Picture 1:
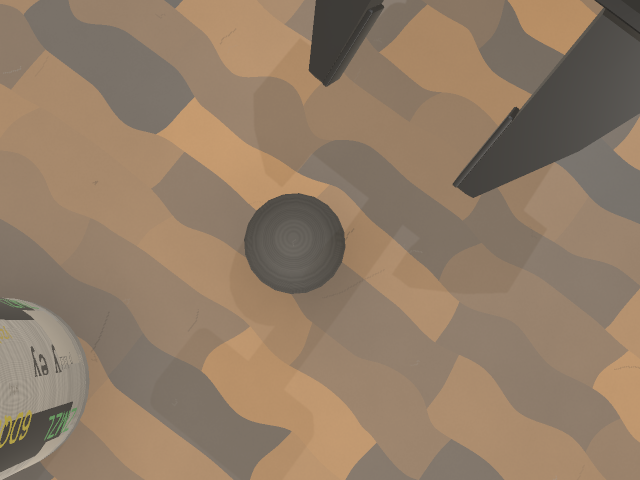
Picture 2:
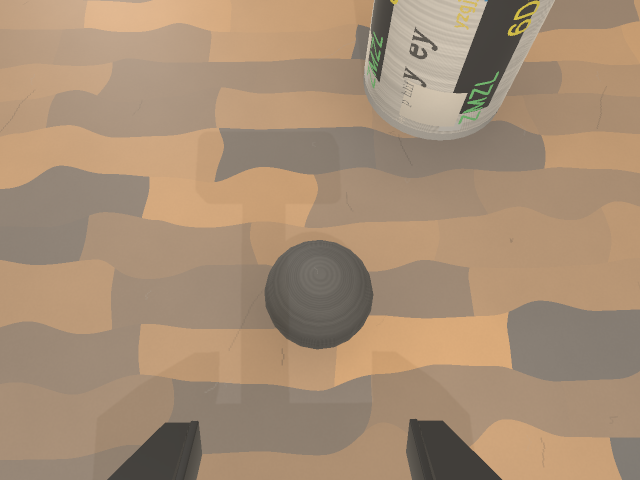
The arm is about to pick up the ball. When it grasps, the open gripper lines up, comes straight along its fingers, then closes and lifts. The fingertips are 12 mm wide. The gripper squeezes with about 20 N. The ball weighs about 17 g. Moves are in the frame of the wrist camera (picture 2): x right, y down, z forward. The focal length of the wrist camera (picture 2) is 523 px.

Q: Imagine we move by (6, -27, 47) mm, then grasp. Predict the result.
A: It's held firmly, and lifts cleanly.

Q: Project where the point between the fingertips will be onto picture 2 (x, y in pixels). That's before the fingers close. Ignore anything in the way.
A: (326, 305)

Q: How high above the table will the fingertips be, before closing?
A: 18 mm
